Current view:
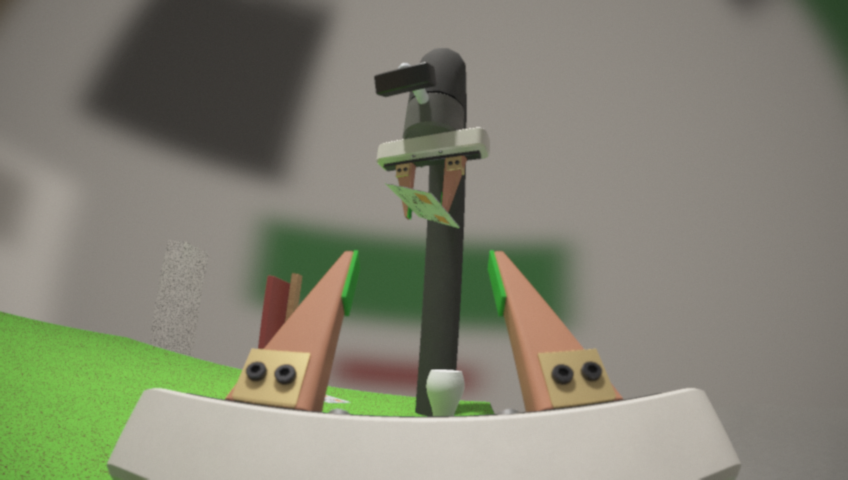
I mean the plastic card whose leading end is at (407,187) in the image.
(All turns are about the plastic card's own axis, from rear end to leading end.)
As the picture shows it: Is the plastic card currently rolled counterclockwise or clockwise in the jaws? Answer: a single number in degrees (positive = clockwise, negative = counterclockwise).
19
